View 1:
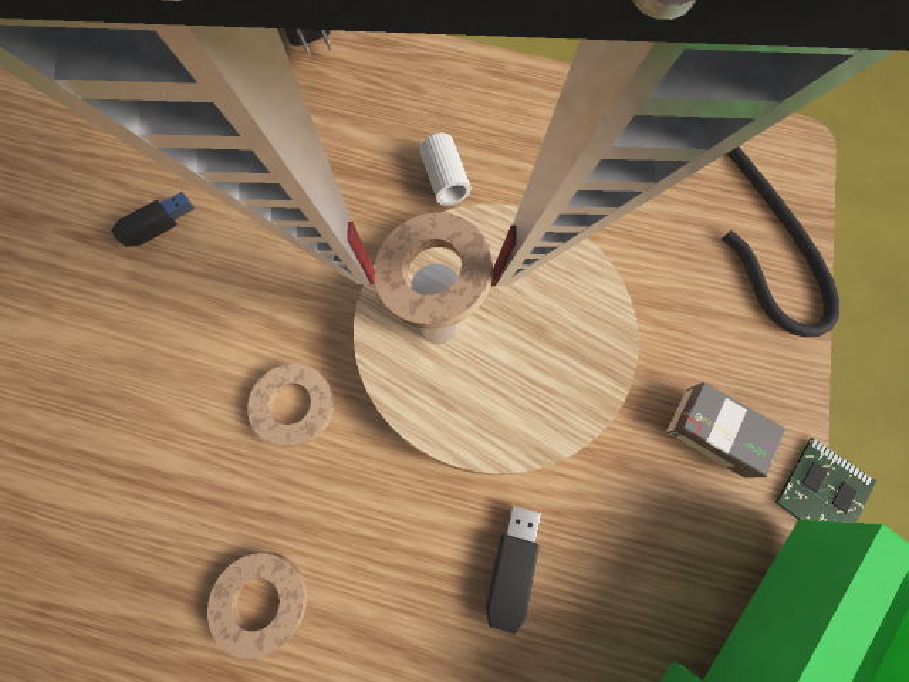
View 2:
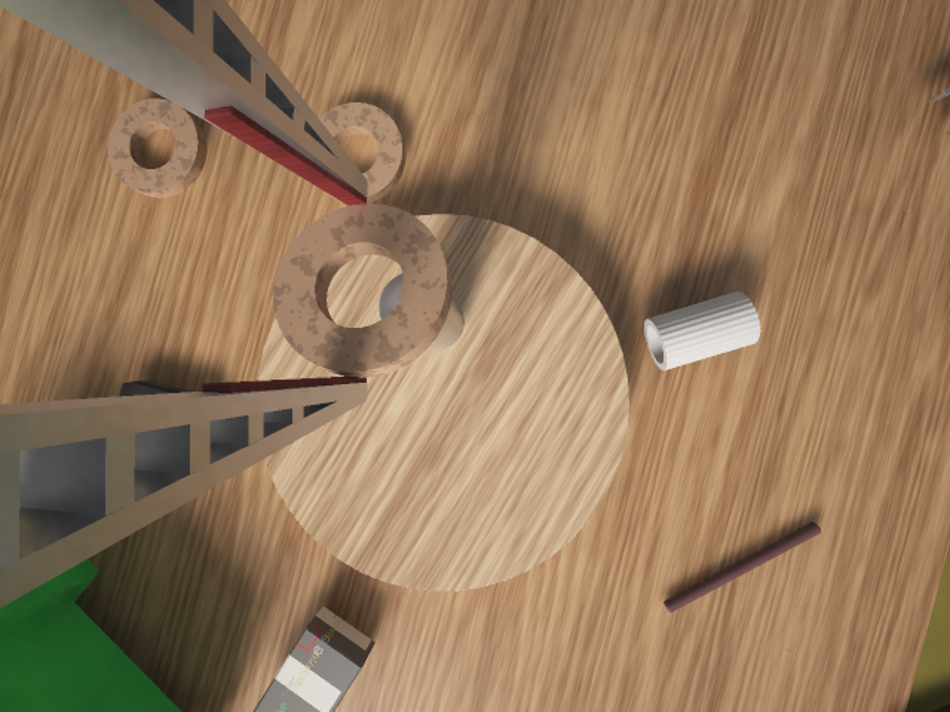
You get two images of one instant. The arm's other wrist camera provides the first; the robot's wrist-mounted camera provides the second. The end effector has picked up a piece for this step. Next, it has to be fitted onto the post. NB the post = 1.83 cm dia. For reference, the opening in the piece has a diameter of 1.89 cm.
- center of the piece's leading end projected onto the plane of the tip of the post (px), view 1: x=436, y=300
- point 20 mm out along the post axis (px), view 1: x=434, y=260

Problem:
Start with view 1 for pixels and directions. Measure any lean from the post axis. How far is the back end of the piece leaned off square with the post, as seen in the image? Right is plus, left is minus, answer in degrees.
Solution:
-12°

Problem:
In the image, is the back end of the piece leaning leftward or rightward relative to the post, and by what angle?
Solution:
Leftward, 12°
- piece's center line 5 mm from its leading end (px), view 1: x=432, y=267
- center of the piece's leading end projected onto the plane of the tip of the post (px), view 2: x=392, y=307
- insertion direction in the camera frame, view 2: [0.08, 0.04, 1.00]
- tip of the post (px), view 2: x=413, y=306
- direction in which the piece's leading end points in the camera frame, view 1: [0.18, 0.26, 0.95]
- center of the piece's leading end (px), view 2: x=368, y=294

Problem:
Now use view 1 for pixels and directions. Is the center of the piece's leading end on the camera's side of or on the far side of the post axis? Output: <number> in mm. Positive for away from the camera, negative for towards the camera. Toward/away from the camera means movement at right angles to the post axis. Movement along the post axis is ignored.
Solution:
-5.6

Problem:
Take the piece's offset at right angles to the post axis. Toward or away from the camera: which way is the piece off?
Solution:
Toward the camera
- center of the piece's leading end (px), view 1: x=435, y=274
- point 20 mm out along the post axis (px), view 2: x=395, y=293
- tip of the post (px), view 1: x=436, y=285
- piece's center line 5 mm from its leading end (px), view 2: x=360, y=286

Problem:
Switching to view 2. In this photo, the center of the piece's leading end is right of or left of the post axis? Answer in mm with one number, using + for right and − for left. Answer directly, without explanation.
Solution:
-5.6

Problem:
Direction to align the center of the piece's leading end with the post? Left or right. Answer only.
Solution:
right
